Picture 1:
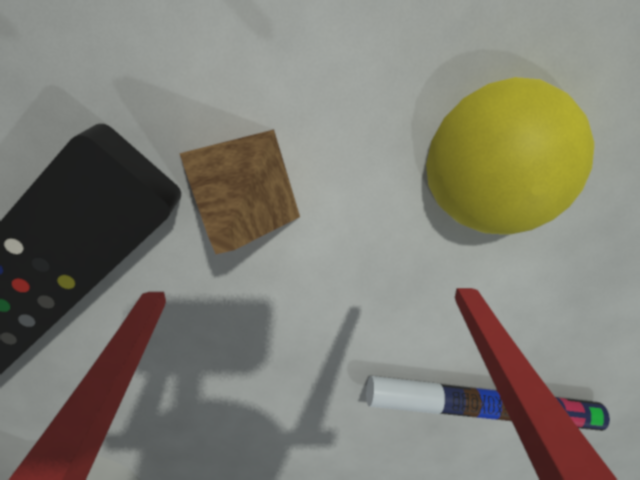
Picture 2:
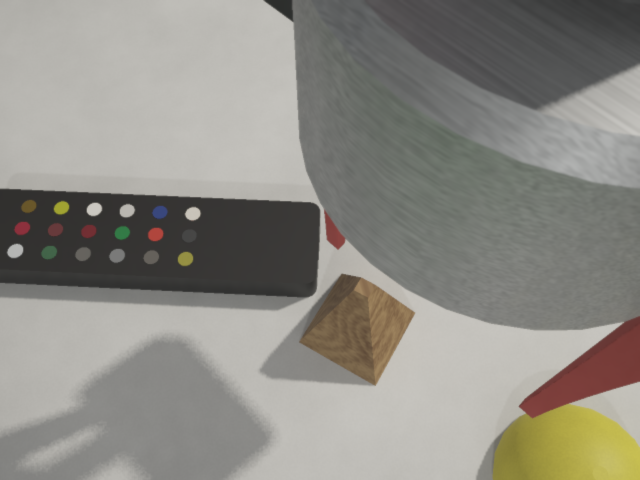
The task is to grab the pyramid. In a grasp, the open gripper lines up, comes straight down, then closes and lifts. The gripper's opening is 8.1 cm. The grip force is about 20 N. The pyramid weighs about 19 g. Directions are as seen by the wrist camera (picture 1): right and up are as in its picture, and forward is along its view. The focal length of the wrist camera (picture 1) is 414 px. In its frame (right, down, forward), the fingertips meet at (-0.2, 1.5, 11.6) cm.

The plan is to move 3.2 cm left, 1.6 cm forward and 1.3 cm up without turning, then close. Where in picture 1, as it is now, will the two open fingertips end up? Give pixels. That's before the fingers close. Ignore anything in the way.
(83, 249) and (340, 247)

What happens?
The fingers miss it, and close on air.
